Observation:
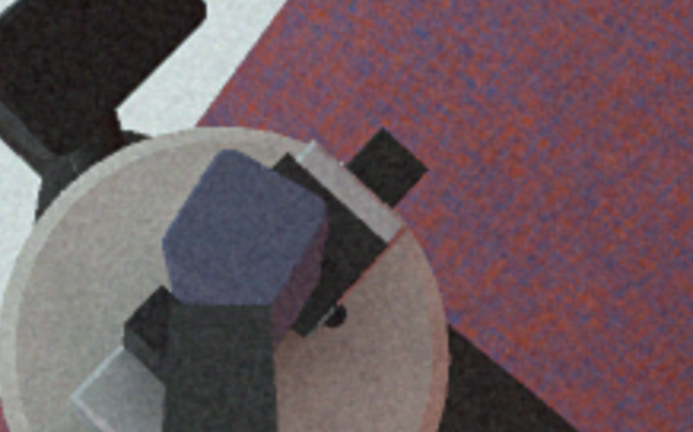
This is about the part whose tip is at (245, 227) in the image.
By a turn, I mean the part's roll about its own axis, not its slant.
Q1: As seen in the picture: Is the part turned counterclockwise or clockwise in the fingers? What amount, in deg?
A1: 11 degrees counterclockwise

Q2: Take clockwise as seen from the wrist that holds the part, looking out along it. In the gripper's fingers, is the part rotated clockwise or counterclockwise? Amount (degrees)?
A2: 11 degrees clockwise

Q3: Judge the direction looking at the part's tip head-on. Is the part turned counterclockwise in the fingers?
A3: yes

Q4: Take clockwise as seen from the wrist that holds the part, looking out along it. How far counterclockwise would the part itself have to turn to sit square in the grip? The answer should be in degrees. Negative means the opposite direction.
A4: +11
